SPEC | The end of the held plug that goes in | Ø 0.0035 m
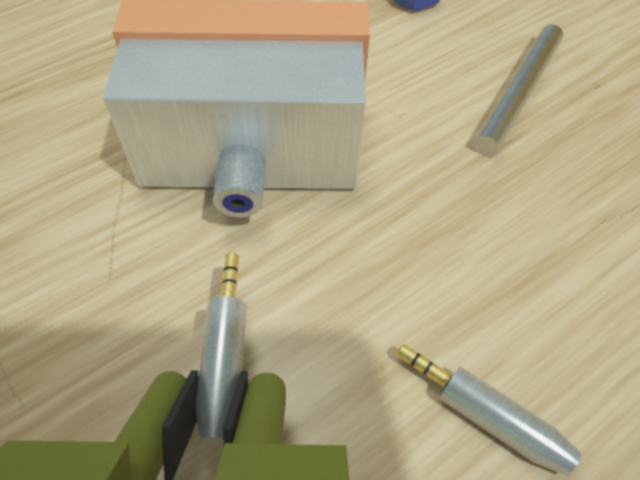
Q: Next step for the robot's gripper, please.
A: It's lined up and straight, so guide it straight in.
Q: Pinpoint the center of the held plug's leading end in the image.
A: (232, 254)
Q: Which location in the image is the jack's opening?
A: (237, 203)
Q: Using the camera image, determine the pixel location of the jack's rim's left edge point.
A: (230, 202)
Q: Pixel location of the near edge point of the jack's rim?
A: (238, 199)
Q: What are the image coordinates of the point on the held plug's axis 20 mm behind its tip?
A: (224, 329)
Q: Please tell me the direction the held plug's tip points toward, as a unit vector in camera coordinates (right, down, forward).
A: [0.01, -0.84, 0.55]
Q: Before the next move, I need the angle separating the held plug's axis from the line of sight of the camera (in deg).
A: 58.6
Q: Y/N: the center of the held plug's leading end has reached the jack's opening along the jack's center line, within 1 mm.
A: no
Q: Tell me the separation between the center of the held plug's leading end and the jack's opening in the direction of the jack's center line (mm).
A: 16.0
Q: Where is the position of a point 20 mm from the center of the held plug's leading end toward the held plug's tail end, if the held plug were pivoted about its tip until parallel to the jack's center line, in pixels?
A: (224, 329)
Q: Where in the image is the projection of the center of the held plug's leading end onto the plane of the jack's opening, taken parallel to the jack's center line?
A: (237, 203)
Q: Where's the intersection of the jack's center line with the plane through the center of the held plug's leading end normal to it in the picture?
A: (232, 255)
